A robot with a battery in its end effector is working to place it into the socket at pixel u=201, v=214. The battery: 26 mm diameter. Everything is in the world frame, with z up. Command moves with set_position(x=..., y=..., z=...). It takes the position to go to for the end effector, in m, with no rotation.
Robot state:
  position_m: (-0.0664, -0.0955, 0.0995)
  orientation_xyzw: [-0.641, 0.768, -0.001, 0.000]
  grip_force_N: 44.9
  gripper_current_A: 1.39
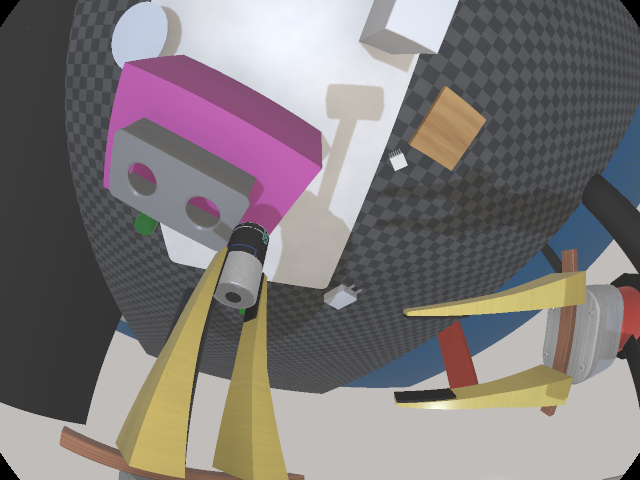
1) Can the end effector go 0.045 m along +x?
set_position(x=-0.0214, y=-0.0955, z=0.0995)
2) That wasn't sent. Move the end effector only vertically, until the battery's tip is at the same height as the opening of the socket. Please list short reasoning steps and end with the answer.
Now at (-0.0664, -0.0955, 0.0995)
Move by (0.0000, 0.0000, -0.0023)
x: -0.0664 + 0.0000 = -0.0664
y: -0.0955 + 0.0000 = -0.0955
z: 0.0995 - 0.0023 = 0.0972
=> set_position(x=-0.0664, y=-0.0955, z=0.0972)
